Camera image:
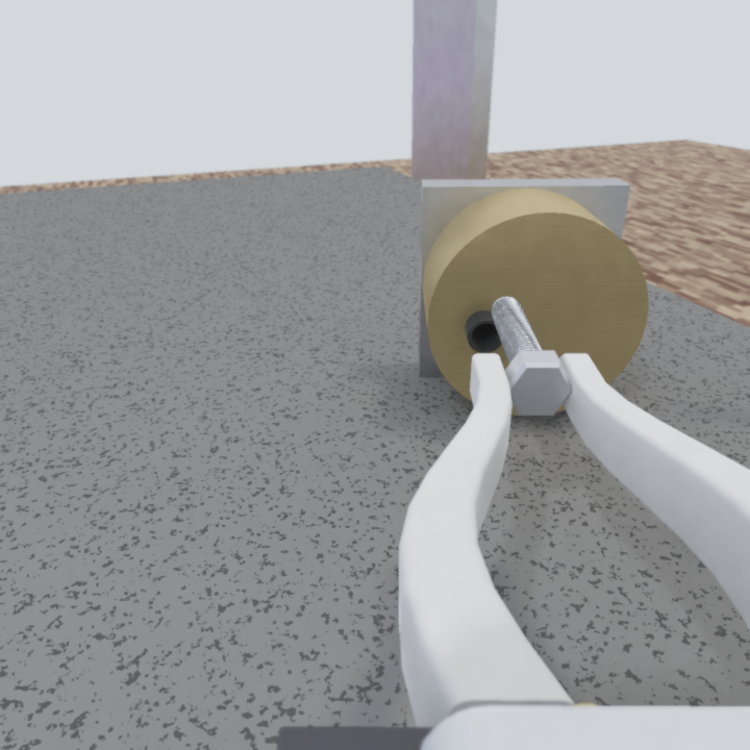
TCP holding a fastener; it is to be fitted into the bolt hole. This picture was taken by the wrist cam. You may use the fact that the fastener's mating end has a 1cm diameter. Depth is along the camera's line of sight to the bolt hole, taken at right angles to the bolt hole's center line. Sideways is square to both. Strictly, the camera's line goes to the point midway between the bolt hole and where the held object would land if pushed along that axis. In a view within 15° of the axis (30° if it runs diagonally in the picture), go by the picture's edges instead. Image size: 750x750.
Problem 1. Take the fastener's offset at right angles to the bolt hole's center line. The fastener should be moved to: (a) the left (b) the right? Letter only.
a
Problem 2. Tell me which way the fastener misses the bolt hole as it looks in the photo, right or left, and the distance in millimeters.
Right, 9.7 millimeters
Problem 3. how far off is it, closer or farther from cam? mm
closer, 18.5 mm
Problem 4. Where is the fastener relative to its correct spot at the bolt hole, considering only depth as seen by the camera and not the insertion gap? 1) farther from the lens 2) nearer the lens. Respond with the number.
2
